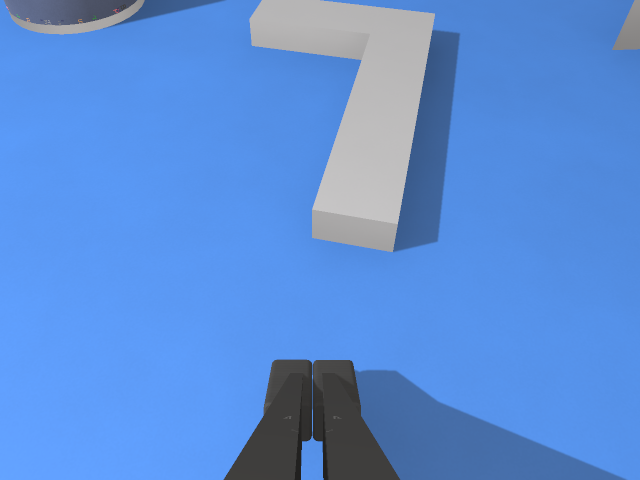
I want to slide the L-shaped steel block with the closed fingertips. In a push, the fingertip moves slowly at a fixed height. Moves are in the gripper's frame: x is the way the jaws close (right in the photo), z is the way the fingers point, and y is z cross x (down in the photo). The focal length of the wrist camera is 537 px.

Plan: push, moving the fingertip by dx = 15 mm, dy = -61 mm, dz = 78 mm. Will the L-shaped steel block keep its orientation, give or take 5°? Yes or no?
Yes

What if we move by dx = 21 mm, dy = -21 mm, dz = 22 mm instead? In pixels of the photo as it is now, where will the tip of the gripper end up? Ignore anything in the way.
[380, 279]
